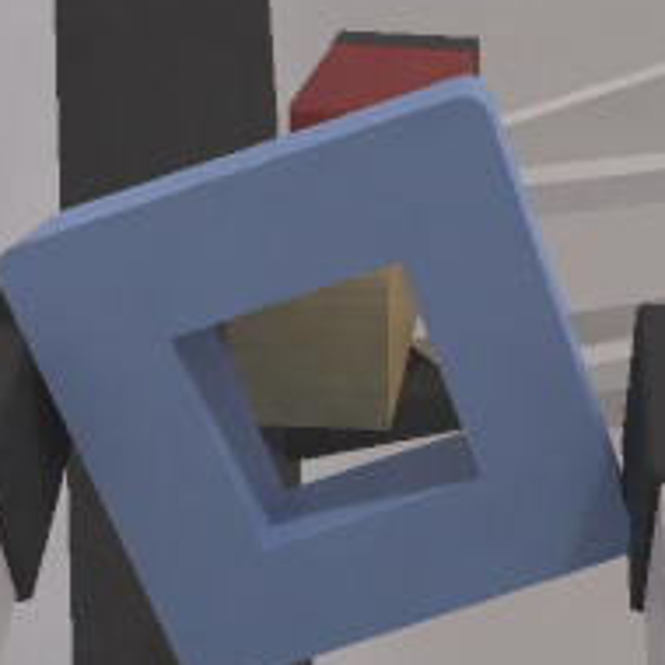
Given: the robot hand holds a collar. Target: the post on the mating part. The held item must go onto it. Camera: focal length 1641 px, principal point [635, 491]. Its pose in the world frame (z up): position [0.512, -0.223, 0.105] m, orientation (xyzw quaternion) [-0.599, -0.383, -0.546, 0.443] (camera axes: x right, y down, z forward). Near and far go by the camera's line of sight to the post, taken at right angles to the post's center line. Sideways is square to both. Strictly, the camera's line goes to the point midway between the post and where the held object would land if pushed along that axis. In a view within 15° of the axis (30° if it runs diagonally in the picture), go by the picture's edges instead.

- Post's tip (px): [308, 352]
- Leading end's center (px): [345, 361]
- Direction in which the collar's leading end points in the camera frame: [-0.08, -0.35, 0.93]
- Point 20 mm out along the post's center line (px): [276, 430]
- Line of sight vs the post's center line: 22 degrees
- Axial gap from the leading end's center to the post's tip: 7.5 mm
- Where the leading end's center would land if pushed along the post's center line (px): [354, 335]
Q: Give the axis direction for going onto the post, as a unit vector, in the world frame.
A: [-0.12, 0.99, 0.00]
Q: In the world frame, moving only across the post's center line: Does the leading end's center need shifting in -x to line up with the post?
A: No
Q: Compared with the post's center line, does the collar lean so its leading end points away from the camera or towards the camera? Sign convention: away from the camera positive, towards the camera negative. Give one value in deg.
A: 5
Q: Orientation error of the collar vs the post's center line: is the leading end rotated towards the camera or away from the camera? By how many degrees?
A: Away, 5 degrees
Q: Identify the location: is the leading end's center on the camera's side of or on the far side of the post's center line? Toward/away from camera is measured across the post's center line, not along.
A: Camera's side
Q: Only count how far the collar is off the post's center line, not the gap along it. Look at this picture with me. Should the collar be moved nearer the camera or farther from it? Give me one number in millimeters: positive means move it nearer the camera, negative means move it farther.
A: -3.6 mm
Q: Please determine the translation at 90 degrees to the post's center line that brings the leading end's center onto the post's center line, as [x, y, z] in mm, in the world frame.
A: [1.3, 0.2, -5.0]
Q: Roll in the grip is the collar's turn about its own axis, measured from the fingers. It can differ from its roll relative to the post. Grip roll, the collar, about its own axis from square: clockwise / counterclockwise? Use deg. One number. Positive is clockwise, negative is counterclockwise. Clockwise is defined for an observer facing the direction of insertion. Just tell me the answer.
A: -21
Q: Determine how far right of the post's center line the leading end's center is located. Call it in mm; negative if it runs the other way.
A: 3.7
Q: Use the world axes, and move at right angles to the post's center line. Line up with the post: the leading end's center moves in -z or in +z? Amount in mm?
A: -z, 5.0 mm
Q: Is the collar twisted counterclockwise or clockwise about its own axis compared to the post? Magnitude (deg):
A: Counterclockwise, 21 degrees
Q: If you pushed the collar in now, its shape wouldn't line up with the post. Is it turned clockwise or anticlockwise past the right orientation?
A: It's turned anticlockwise past it.
